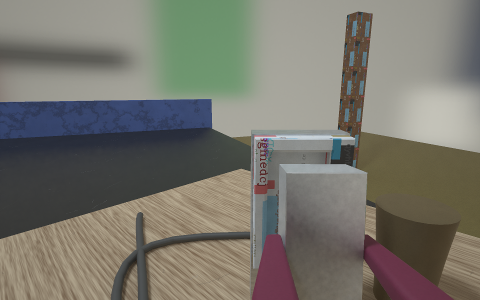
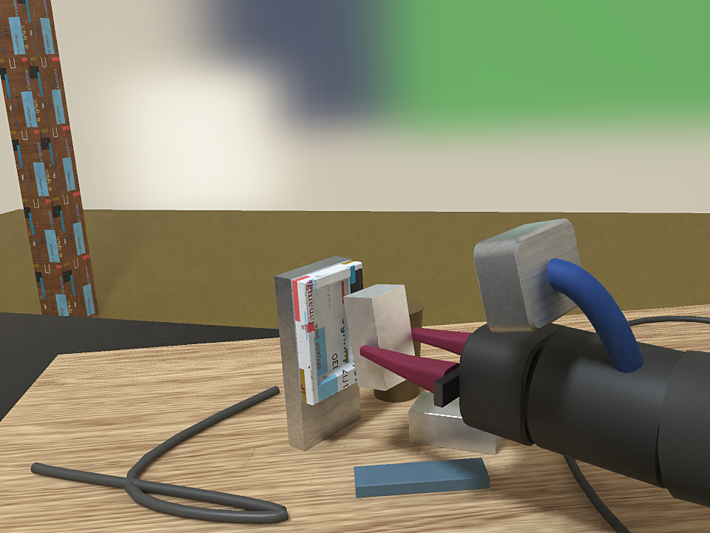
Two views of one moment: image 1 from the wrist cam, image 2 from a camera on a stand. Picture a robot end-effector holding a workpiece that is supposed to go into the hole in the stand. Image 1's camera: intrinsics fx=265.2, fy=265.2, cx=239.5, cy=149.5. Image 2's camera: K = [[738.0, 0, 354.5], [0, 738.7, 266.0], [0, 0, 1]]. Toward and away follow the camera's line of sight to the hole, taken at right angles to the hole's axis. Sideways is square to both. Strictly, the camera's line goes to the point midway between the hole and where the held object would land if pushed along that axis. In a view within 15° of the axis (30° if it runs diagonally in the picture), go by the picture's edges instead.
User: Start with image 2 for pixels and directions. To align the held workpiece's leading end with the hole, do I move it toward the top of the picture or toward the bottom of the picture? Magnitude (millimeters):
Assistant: 2.2 mm down
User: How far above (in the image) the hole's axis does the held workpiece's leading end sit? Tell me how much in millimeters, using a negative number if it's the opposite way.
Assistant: 2.2
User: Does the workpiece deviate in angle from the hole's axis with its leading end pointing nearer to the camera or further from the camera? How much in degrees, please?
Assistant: 5° further
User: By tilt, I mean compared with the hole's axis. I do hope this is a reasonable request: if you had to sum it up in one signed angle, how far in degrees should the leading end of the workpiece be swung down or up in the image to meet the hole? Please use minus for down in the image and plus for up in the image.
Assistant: +6°
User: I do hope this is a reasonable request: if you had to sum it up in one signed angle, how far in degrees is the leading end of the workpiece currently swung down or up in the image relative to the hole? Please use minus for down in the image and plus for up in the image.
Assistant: -6°
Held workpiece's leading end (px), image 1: (310, 222)
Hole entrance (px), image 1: (297, 203)
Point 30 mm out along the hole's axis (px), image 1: (310, 231)
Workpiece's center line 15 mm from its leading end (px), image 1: (319, 235)
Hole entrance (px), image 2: (335, 330)
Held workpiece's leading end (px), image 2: (367, 334)
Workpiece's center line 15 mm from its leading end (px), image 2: (385, 336)
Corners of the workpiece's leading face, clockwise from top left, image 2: (342, 296), (376, 284), (389, 369), (357, 386)
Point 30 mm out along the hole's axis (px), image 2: (371, 339)
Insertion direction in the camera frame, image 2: [-0.75, -0.13, 0.64]
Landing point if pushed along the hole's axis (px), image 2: (336, 327)
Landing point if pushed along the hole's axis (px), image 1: (298, 200)
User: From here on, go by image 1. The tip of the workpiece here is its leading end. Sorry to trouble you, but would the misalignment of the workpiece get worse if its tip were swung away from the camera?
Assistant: Yes
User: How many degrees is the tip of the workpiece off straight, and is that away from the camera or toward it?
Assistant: 8°, away from the camera
